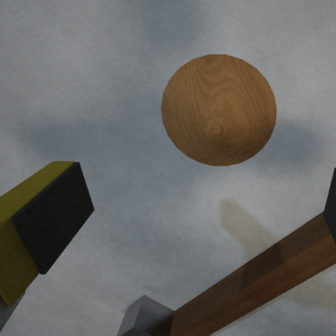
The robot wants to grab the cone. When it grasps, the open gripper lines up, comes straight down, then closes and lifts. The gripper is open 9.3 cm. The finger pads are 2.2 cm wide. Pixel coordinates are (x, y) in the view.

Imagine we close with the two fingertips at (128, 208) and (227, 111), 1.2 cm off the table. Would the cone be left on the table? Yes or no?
Yes
